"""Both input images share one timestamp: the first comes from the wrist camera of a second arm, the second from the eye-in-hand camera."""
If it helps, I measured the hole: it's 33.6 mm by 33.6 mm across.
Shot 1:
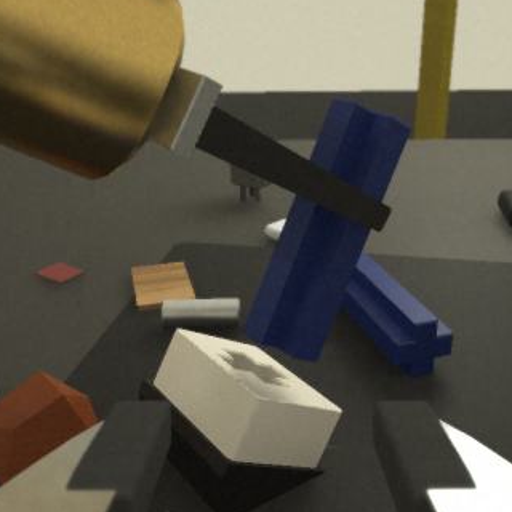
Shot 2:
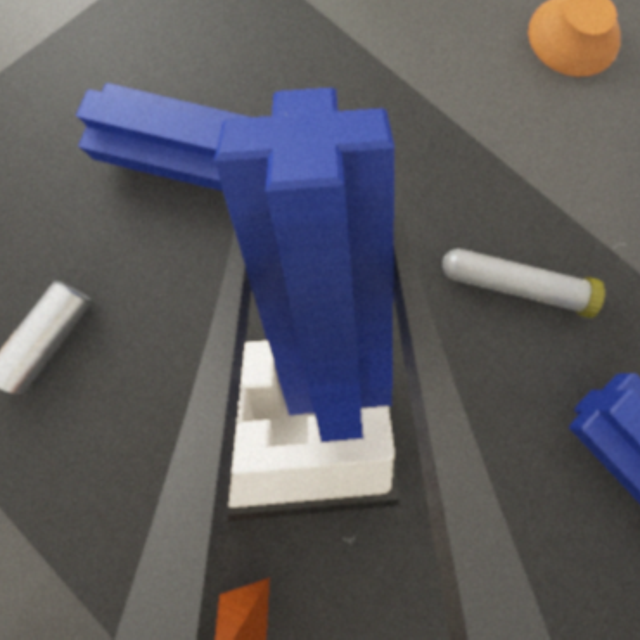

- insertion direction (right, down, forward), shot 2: [-0.01, 0.72, 0.69]
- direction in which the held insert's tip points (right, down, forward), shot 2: [0.03, 0.71, 0.71]
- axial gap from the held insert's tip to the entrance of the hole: 17.3 mm
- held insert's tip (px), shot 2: (339, 393)
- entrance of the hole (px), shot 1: (254, 367)
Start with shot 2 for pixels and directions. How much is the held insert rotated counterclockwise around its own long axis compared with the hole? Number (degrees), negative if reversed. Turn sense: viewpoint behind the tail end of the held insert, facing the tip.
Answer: 0
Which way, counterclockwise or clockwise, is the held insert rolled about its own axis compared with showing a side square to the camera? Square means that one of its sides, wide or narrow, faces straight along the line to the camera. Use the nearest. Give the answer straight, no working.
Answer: clockwise
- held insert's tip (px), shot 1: (280, 346)
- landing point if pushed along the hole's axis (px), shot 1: (263, 383)
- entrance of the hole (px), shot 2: (289, 399)
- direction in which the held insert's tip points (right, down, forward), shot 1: [-0.36, 0.92, 0.11]
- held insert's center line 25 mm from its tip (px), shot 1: (301, 291)
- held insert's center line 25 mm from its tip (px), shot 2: (334, 351)
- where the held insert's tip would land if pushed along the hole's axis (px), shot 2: (341, 419)
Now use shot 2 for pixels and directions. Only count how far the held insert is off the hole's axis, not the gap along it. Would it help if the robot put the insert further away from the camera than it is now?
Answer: Yes
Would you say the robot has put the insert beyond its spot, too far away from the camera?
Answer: No
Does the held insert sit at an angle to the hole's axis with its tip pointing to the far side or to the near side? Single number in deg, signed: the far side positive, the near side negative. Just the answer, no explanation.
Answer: 1
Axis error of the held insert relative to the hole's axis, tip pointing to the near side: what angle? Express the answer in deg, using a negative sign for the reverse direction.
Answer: -1
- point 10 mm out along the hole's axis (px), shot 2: (286, 385)
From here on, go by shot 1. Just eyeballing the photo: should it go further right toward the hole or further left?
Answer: It should go further left.
